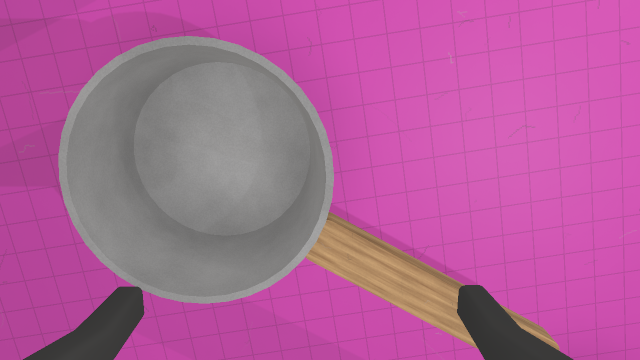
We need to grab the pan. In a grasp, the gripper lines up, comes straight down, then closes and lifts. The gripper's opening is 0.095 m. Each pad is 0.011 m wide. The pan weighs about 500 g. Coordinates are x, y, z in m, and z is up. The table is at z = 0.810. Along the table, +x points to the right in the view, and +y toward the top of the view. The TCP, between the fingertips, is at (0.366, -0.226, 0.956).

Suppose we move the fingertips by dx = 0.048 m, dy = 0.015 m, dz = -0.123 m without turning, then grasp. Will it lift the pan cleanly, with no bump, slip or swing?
Yes.

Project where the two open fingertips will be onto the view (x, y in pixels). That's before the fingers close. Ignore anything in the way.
(306, 168) and (483, 168)

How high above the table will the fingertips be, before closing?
0.023 m
